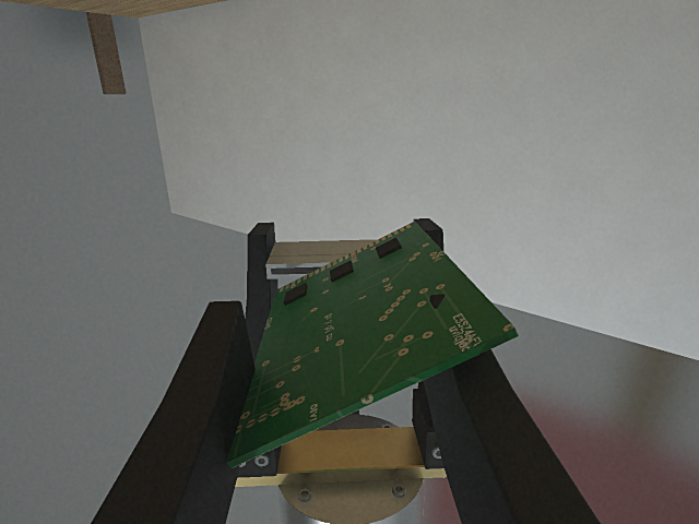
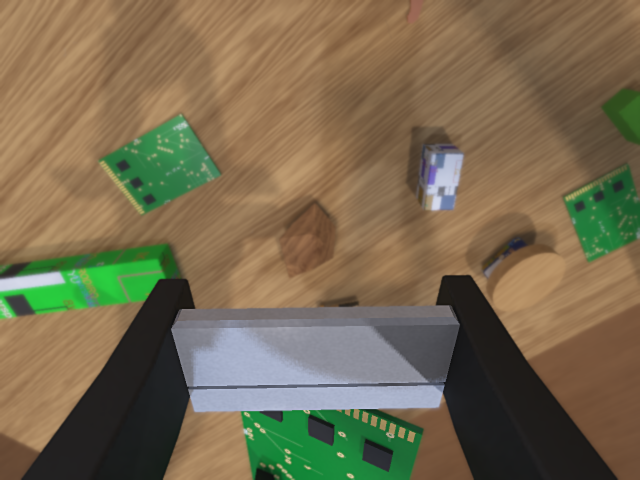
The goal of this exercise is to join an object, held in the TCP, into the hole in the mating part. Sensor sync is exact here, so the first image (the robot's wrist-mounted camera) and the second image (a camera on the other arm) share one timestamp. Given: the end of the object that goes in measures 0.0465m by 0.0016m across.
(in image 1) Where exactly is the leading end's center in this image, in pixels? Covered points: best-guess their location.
(345, 257)
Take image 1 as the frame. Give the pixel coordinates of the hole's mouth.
(347, 269)
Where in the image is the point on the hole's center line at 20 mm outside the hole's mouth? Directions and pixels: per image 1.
(349, 296)
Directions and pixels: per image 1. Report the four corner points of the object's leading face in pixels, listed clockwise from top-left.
(277, 289), (413, 221), (415, 226), (280, 293)
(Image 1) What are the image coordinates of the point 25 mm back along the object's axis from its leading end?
(350, 288)
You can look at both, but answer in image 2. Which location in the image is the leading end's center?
(319, 388)
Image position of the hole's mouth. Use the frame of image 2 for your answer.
(317, 399)
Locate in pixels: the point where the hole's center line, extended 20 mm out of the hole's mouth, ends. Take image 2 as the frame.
(317, 453)
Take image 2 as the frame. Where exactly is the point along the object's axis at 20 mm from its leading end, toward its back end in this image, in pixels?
(318, 437)
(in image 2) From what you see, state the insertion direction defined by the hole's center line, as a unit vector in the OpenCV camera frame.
[0.00, -0.85, -0.52]
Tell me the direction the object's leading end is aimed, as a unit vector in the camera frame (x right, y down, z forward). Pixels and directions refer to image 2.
[0.01, -0.83, -0.55]
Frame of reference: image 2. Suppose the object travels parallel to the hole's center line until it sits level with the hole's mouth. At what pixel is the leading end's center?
(319, 380)
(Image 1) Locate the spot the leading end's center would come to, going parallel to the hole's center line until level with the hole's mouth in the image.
(345, 255)
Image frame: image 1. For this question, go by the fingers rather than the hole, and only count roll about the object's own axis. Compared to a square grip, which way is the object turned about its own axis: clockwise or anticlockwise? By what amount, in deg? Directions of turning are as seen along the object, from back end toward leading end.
25.8 degrees anticlockwise
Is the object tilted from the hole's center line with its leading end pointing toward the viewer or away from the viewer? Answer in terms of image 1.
away
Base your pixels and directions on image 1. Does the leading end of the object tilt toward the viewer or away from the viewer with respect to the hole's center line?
away
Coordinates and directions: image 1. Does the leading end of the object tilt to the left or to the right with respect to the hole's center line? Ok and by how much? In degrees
0.9 degrees left
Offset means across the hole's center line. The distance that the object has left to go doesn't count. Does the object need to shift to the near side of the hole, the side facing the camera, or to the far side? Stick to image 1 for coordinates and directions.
far
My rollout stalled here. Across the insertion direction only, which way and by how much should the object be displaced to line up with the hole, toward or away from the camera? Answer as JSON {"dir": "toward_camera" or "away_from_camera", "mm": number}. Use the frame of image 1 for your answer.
{"dir": "away_from_camera", "mm": 4.7}
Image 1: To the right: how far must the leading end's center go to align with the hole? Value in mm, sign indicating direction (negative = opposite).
+0.1
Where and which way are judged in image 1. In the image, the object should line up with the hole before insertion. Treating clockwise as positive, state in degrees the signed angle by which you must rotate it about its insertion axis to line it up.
+25.7°
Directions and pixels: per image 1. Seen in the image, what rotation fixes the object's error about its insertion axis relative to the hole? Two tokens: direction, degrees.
clockwise 25.7
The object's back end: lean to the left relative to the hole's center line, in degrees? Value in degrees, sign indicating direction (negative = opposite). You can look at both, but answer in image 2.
+0.8
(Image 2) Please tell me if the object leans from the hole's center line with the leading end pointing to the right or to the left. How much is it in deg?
0.8 degrees right
